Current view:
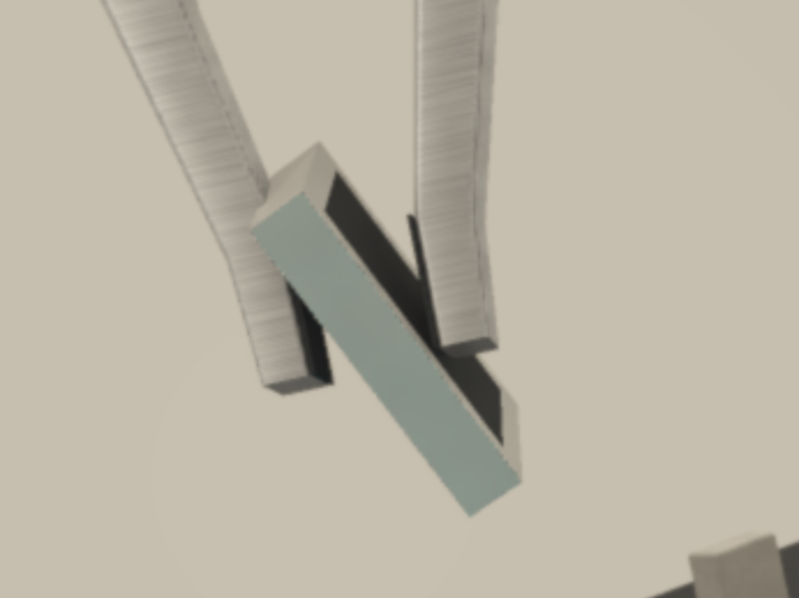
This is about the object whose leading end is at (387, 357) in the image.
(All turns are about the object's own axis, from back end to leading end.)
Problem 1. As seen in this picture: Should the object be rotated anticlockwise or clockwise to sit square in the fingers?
Clockwise
